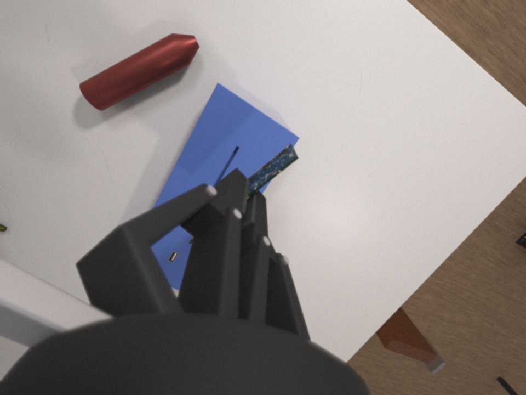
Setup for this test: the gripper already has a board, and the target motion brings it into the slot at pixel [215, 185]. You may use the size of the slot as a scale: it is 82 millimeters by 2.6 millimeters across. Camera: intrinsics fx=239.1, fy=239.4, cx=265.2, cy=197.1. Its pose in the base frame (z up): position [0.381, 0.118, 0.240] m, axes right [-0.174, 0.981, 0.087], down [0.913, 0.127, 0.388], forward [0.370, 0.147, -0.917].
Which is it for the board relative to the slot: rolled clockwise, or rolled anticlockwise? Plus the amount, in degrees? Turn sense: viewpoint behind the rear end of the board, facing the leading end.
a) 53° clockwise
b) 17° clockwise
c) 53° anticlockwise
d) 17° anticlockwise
b
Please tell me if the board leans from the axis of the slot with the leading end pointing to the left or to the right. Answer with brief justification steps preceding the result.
Leading end at (249, 178)
10 mm back along its center line: (248, 181)
If it were straight, that would be at (250, 182)
The difference has a component of 1.9 px to the left
At about 1.37 px/mm, that's 1.9 / 1.37 = 1.4 mm
Its rear end leans asin(1.4 / 10) = 8° that way, so its leading end points to the right
Answer: right
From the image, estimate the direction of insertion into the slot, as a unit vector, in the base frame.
[0.00, 0.00, -1.00]
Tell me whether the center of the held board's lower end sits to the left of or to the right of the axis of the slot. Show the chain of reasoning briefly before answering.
Leading end at (249, 178), slot at (215, 185)
Gap along the axis ≈ 34.3 mm
Pushed straight in, it lands at (248, 166)
Its miss has a component of 30.4 px to the right
Scale that way ≈ 1.11 px/mm
Offset = 30.4 / 1.11 = 27.4 mm
Answer: right
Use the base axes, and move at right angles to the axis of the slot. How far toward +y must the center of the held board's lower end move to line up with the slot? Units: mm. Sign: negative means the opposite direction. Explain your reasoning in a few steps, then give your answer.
Move to the right ≈ -27.3 mm, along [0.01, 1.00, 0.00]
Move away from the viewer ≈ 22.8 mm, along [1.00, -0.01, 0.00]
y: -27.3 × 1.0 + 22.8 × -0.01 = -27.5 mm
Answer: -27.5
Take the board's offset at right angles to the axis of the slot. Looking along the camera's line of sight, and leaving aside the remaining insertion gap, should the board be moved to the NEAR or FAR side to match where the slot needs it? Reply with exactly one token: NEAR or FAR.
FAR
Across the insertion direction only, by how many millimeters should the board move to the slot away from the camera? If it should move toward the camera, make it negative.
+22.8 mm
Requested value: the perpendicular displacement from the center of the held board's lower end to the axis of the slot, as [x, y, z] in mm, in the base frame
[22.5, -27.6, 0.0]
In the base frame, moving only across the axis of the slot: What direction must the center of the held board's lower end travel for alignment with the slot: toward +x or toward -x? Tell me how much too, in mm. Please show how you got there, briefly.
Move to the right ≈ -27.3 mm, along [0.01, 1.00, 0.00]
Move away from the viewer ≈ 22.8 mm, along [1.00, -0.01, 0.00]
x: -27.3 × 0.01 + 22.8 × 1.0 = 22.5 mm
Answer: +x, 22.5 mm
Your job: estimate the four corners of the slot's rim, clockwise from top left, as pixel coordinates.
(236, 147), (238, 148), (196, 219), (194, 218)
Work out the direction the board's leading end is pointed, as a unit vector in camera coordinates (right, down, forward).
[0.04, -0.34, 0.94]
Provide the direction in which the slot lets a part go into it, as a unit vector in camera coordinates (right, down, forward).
[-0.09, -0.39, 0.92]
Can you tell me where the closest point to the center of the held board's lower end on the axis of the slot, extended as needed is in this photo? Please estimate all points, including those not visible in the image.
(210, 200)
